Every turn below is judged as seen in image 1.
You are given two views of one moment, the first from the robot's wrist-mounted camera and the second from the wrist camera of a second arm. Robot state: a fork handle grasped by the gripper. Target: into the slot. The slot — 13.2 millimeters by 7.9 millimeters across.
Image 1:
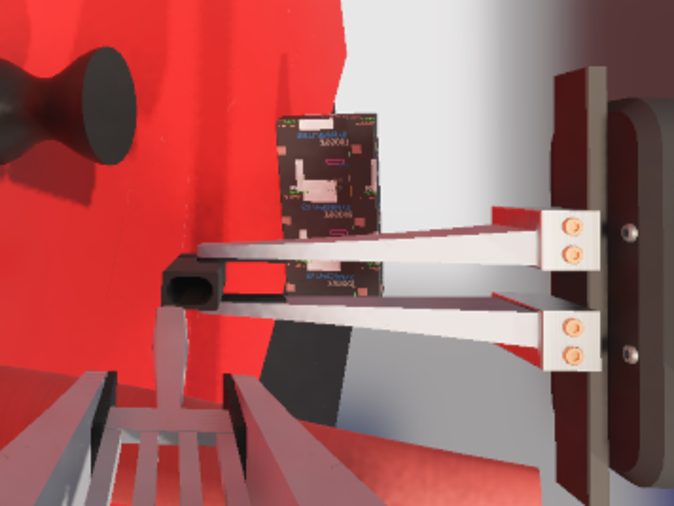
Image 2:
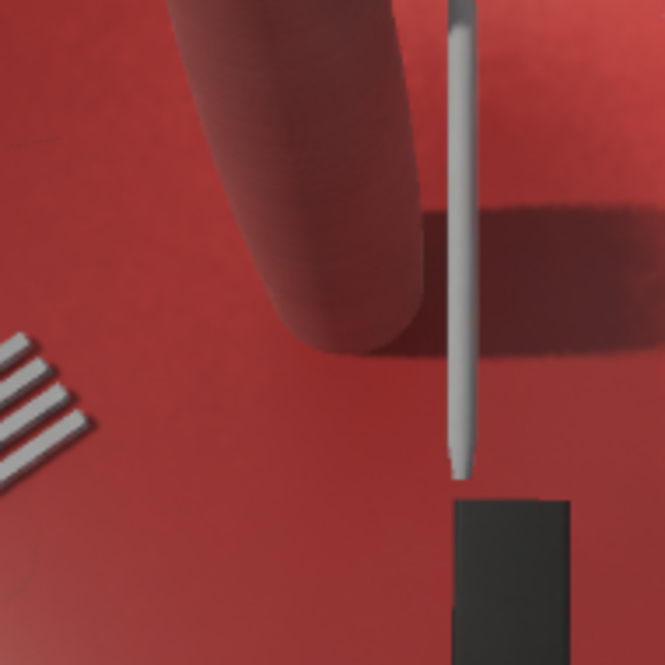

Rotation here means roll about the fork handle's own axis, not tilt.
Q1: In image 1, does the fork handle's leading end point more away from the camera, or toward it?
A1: Away
